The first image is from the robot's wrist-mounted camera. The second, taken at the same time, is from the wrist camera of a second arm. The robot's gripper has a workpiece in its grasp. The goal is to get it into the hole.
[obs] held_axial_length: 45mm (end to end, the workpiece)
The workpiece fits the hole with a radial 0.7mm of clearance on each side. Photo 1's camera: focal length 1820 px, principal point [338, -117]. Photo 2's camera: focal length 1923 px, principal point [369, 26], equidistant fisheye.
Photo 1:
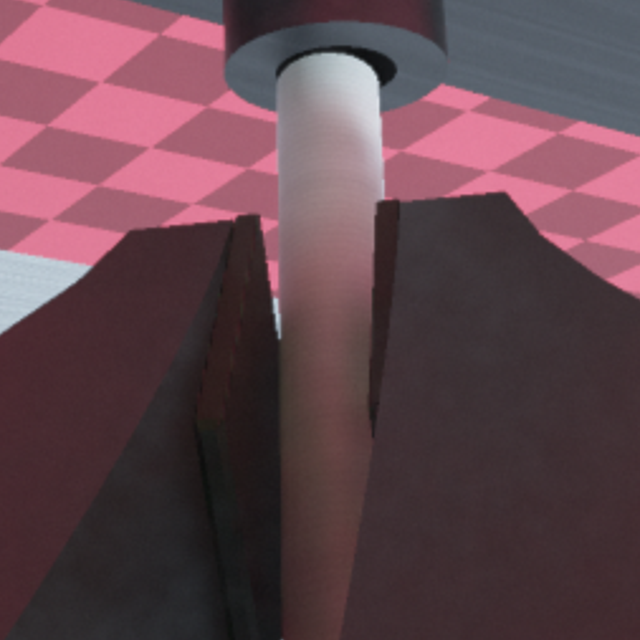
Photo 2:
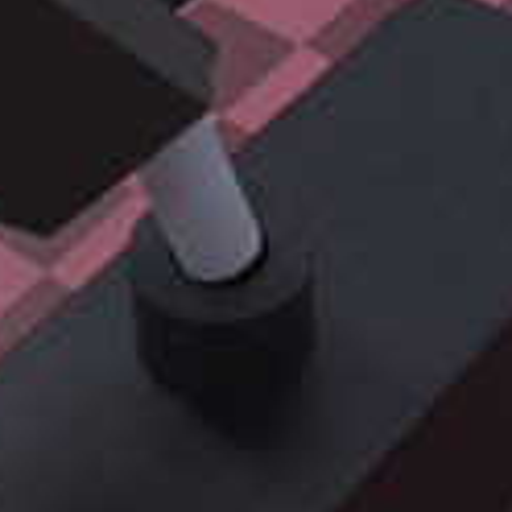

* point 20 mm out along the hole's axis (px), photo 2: [208, 64]
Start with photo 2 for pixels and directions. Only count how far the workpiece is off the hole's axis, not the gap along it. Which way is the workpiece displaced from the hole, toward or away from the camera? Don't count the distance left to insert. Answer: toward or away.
toward
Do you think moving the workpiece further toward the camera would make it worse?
Yes
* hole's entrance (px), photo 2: [219, 249]
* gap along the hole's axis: 1.0 mm
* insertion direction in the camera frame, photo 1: [-0.04, -0.86, 0.52]
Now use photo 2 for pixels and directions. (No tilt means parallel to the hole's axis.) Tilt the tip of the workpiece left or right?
Left
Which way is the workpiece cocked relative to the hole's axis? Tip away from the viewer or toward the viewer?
toward
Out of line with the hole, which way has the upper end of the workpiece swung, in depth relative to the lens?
Away from the lens
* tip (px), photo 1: [327, 86]
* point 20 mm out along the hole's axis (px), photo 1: [348, 374]
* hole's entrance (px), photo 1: [336, 72]
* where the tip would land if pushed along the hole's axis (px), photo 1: [326, 73]
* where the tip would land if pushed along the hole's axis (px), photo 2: [219, 255]
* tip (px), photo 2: [219, 247]
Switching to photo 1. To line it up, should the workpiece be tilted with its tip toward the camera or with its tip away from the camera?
Tilt it 15° with its tip toward the camera.
